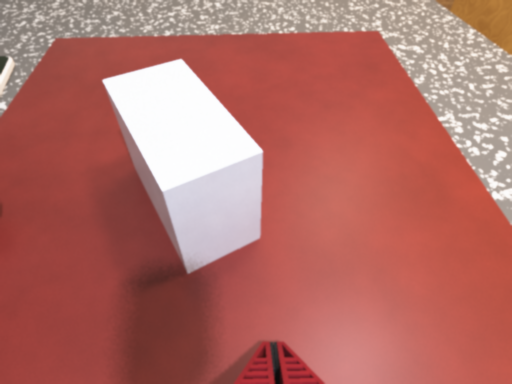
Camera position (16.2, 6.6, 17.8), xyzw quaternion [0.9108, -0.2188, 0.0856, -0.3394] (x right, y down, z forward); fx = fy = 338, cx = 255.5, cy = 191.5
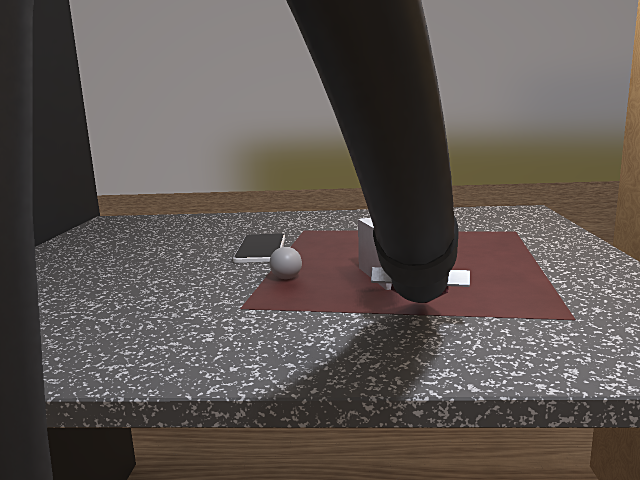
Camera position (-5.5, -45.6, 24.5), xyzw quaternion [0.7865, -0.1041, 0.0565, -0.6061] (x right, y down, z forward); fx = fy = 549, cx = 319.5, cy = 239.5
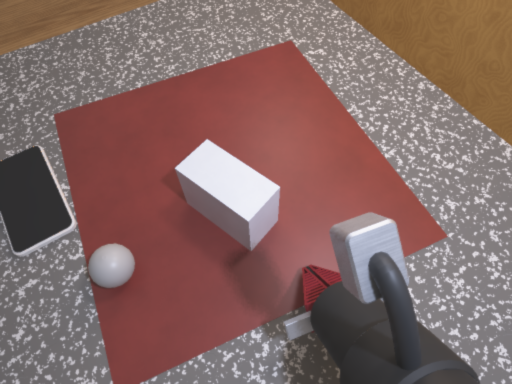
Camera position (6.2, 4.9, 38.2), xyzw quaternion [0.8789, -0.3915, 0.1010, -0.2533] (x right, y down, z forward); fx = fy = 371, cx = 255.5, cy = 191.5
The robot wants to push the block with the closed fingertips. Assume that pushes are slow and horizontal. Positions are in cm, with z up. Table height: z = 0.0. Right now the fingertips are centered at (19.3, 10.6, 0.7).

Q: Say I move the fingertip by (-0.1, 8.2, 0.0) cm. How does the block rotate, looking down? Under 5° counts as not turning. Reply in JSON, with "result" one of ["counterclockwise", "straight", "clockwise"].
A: {"result": "straight"}

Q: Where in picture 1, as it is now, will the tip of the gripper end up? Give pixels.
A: (207, 224)
